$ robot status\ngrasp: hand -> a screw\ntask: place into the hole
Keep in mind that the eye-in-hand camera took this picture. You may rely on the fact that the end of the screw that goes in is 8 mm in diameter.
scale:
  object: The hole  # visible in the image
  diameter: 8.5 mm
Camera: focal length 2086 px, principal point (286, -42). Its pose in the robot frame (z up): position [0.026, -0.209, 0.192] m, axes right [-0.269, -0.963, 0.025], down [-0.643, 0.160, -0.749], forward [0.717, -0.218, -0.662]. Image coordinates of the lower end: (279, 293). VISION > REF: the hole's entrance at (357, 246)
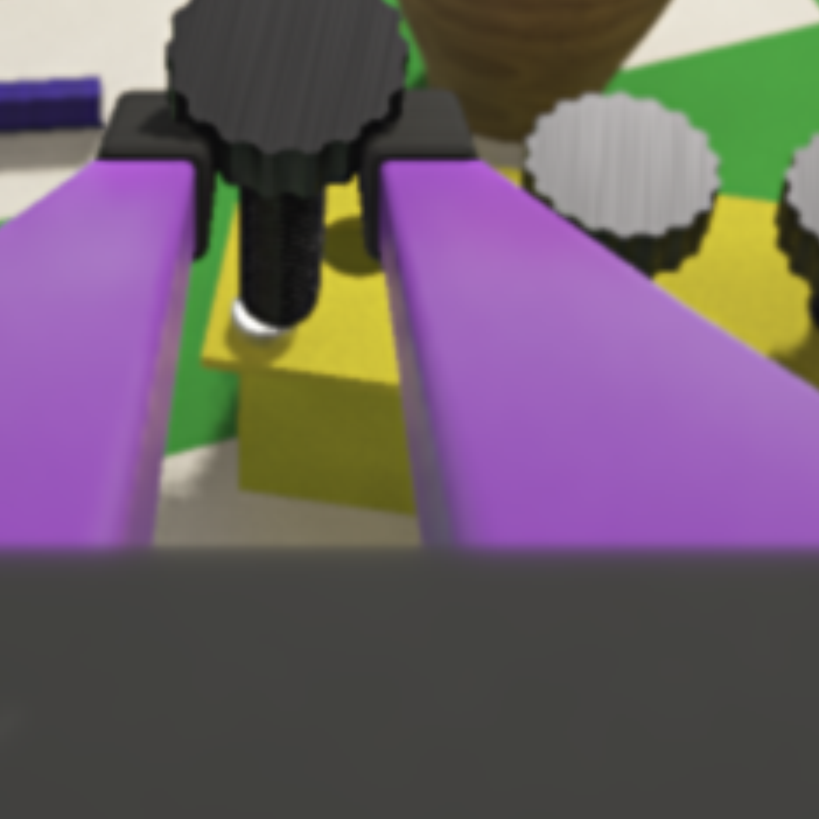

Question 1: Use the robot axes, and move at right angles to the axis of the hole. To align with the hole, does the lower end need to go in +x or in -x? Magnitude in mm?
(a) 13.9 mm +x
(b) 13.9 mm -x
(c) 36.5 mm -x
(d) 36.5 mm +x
a
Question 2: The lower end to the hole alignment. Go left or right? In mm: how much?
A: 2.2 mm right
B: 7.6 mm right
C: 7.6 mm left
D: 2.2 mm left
B
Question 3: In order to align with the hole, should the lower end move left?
no
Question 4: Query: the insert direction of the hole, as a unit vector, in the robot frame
[0.00, 0.00, -1.00]
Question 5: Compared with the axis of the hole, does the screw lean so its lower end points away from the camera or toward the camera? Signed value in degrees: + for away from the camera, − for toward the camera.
13
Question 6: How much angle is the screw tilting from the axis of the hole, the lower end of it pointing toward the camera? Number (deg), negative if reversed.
-13
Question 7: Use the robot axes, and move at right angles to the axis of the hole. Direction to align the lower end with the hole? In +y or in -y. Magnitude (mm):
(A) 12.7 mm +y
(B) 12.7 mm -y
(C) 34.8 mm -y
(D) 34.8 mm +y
B
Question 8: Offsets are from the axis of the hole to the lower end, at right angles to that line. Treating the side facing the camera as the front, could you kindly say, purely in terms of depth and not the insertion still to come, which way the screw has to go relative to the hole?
Toward the back
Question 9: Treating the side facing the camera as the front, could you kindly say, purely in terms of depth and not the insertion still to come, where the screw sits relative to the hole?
In front of it
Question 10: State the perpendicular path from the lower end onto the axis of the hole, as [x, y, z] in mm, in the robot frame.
[13.9, -12.7, 0.0]
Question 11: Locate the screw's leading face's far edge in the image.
(281, 257)
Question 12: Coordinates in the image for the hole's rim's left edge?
(317, 243)
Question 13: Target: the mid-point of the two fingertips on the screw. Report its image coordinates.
(286, 141)
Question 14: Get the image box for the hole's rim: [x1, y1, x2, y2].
[317, 215, 398, 277]
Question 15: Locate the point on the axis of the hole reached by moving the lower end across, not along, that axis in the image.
(363, 164)
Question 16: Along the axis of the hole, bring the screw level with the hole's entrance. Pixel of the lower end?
(276, 374)
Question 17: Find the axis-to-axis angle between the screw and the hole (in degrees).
13 deg
